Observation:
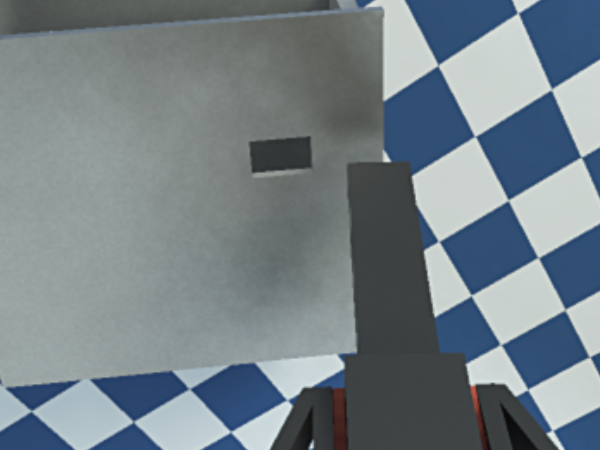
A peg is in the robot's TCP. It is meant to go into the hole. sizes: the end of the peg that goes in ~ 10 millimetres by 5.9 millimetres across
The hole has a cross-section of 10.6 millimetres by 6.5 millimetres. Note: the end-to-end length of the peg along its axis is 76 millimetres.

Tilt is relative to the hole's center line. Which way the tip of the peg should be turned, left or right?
It should be turned to the left.

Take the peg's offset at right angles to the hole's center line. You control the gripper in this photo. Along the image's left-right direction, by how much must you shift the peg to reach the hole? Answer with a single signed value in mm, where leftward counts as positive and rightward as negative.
+14.6 mm

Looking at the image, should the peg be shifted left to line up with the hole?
Yes

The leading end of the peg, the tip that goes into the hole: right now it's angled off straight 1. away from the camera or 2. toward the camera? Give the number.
2

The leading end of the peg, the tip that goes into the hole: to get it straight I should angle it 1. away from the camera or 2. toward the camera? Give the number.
1
